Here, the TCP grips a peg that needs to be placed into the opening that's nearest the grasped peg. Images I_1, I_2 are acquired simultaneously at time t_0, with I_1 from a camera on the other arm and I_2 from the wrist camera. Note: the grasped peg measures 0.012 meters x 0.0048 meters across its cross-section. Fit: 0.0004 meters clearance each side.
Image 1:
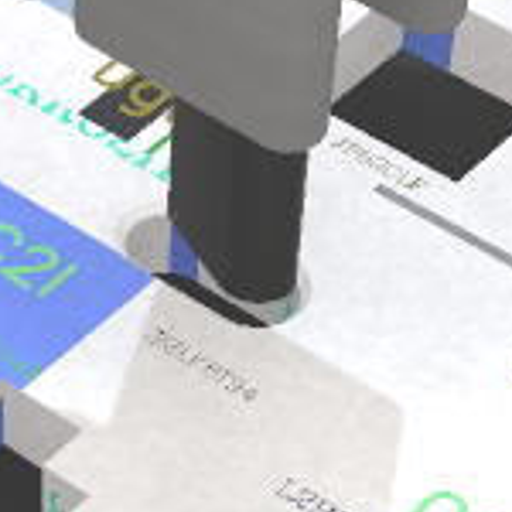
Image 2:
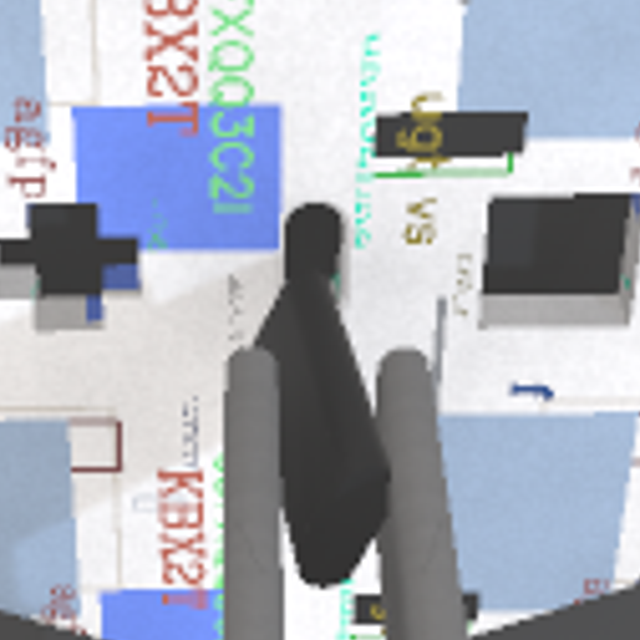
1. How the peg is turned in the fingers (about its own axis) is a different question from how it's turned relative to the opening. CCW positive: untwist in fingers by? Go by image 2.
+25.5°
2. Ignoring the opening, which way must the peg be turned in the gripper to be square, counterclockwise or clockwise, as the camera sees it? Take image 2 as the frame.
It must be turned counterclockwise in the gripper.
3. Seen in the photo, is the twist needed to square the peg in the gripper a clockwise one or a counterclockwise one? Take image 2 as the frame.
It's a counterclockwise twist.
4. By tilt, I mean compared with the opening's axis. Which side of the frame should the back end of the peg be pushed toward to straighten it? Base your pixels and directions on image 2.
Left
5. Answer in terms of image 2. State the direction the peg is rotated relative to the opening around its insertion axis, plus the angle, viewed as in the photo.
clockwise, 25.8°
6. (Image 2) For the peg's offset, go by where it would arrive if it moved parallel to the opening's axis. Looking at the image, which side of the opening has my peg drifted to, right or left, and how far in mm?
Left, 2.8 mm
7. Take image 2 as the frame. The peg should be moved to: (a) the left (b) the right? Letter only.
b
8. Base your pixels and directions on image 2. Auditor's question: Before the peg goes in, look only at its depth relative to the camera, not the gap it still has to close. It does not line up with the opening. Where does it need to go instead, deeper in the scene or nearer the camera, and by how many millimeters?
Nearer the camera, 3.0 mm
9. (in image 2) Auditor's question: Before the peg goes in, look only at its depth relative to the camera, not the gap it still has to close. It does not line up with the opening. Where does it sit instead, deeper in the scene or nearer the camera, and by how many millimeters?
Deeper in the scene, 3.0 mm
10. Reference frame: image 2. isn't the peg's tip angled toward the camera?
no
